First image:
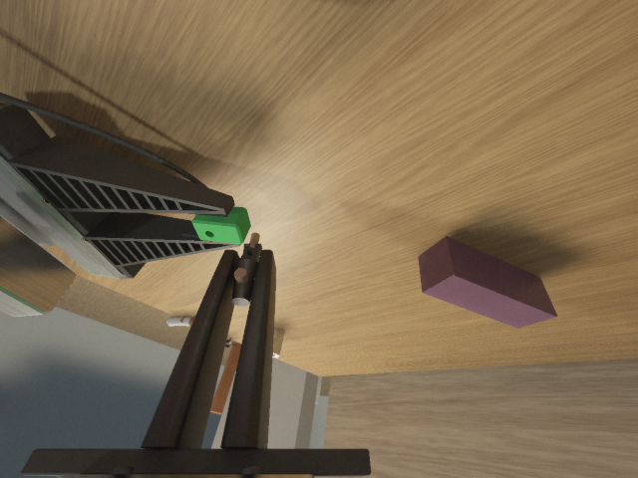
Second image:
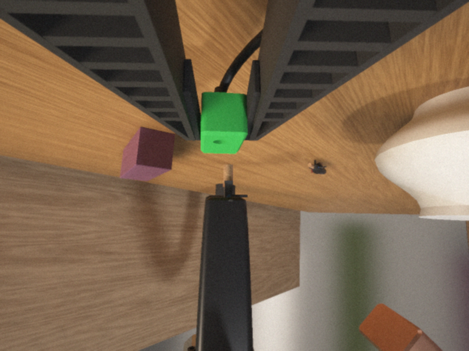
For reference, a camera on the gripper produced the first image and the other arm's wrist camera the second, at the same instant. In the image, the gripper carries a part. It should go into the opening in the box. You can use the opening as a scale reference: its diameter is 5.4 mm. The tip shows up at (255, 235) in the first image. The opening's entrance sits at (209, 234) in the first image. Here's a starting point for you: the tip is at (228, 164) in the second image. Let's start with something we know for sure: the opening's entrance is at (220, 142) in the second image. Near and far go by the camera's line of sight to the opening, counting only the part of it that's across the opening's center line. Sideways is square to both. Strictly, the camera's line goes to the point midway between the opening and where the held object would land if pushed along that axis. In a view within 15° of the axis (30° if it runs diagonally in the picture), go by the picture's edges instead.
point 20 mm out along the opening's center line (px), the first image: (194, 260)
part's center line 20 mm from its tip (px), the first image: (249, 263)
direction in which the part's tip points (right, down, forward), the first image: [0.00, -0.73, 0.68]
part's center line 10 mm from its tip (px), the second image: (228, 184)
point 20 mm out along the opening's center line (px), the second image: (219, 193)
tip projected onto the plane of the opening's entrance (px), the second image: (228, 159)
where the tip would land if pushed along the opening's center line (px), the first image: (257, 232)
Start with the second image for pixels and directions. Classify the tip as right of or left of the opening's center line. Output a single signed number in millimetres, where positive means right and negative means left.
3.6
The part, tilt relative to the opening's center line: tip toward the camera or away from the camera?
toward
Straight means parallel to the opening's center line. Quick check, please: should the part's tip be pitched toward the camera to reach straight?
No
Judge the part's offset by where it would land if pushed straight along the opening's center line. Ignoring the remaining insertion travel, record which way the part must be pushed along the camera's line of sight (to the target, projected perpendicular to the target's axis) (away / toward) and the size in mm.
Toward, 30.6 mm
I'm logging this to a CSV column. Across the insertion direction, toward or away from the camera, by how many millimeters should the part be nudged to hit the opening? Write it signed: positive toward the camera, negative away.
30.6
